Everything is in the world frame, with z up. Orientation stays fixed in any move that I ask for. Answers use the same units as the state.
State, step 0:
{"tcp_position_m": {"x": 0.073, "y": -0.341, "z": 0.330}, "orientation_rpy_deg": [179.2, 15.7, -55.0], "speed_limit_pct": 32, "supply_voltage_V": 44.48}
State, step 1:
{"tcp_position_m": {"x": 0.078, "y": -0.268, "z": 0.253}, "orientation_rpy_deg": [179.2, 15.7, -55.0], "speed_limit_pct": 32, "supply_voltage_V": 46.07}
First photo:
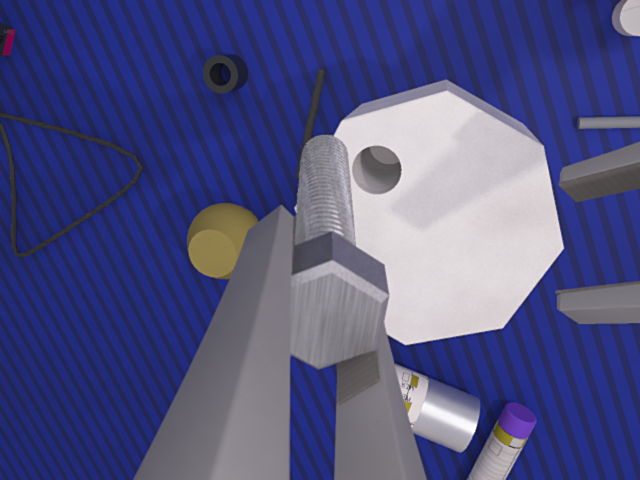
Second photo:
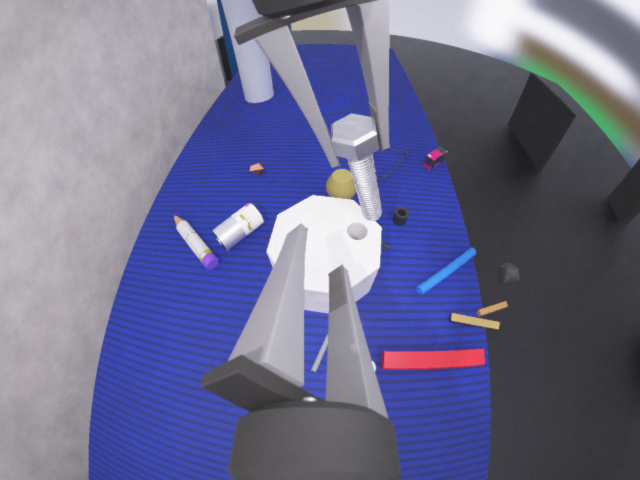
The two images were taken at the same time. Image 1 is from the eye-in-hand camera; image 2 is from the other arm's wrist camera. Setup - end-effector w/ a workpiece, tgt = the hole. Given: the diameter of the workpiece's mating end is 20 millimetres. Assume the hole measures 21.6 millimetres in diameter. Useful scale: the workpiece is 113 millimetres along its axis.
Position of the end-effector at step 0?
{"x": 0.073, "y": -0.341, "z": 0.330}
